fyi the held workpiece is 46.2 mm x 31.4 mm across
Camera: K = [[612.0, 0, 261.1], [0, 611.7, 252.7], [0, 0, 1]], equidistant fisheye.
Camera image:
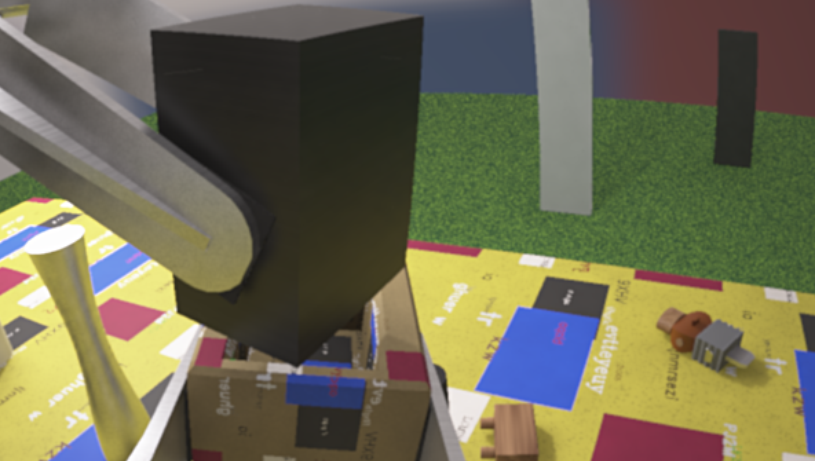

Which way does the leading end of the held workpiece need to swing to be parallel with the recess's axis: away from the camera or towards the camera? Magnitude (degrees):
towards, 1 degree
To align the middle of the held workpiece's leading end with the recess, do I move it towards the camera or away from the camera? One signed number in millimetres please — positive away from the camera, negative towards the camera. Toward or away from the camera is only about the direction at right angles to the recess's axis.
10.0
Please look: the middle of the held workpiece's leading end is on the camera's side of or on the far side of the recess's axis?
camera's side
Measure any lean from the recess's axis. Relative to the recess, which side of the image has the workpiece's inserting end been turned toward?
Right
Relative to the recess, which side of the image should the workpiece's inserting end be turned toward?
Left
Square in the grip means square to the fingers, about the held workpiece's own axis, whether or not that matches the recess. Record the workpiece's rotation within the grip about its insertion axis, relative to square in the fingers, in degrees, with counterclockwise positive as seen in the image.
-9°
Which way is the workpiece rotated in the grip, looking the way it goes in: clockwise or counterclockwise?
clockwise
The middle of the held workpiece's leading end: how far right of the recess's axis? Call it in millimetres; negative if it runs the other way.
-3.0
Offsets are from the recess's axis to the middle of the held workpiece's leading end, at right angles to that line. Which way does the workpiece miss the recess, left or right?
left
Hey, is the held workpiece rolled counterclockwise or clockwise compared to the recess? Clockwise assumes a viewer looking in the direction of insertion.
clockwise
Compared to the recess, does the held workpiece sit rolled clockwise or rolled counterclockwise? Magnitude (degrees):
clockwise, 31 degrees
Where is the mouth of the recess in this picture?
(310, 301)
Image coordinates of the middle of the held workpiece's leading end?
(298, 289)
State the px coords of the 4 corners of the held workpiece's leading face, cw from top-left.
(176, 313), (298, 233), (405, 267), (297, 368)
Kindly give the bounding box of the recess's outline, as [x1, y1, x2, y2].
[231, 253, 380, 364]
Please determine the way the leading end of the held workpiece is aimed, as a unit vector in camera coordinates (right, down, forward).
[0.02, 0.88, 0.48]
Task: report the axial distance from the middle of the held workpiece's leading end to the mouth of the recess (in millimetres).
9.4 mm
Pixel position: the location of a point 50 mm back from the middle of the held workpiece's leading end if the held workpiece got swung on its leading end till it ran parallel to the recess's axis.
(309, 66)
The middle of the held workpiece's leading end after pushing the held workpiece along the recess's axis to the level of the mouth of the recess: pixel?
(296, 323)
